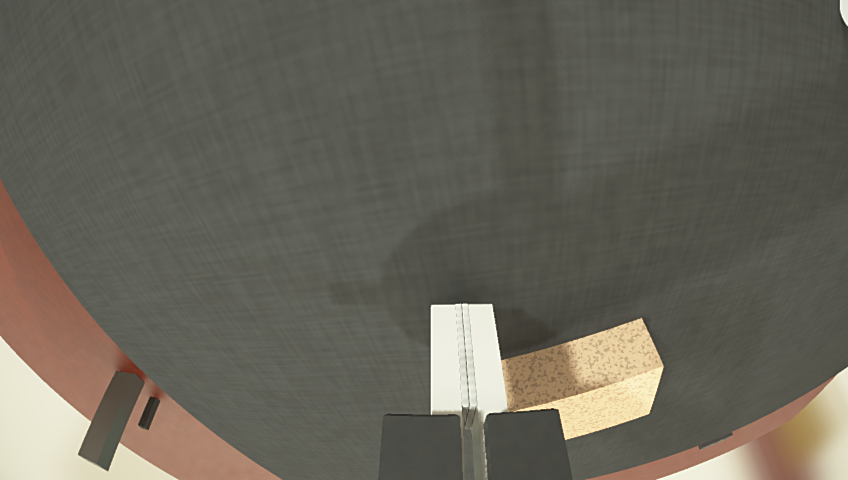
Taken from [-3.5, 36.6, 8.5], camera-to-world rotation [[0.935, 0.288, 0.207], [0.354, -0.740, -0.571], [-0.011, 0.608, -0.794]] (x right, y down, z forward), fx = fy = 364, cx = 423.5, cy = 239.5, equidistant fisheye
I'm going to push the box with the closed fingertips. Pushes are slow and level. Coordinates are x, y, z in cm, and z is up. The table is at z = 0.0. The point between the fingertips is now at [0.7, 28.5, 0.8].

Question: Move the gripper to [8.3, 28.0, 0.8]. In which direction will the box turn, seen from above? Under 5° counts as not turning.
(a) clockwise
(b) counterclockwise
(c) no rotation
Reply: a

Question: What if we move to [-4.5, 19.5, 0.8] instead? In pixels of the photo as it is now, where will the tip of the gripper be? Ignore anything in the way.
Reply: [282, 398]
